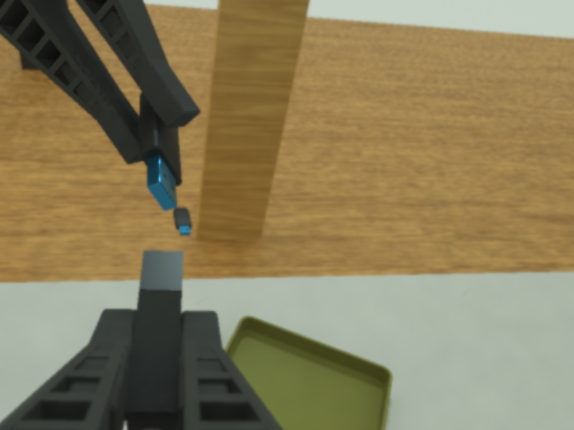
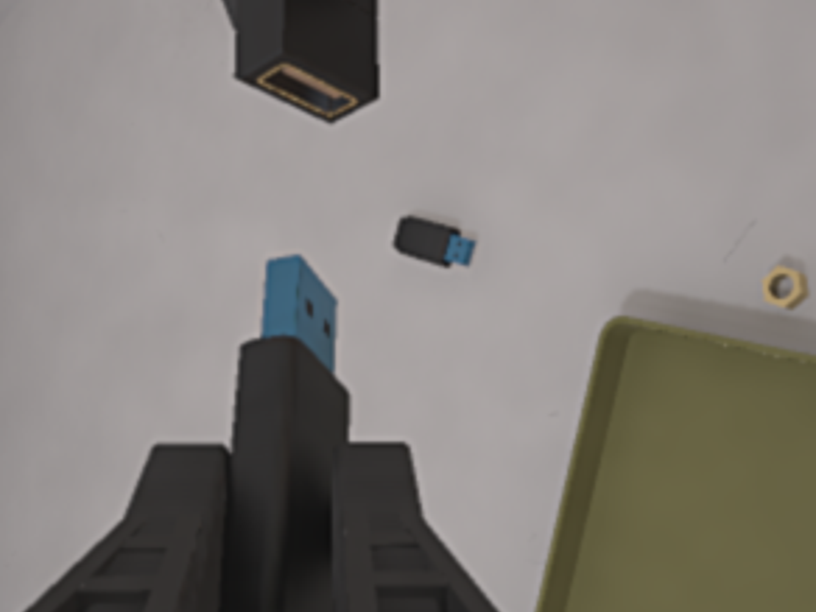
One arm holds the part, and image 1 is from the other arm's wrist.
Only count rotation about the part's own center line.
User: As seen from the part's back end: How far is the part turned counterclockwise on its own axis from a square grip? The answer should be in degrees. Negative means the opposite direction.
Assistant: 22
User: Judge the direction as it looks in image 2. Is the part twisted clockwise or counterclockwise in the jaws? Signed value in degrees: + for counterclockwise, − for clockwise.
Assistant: 22
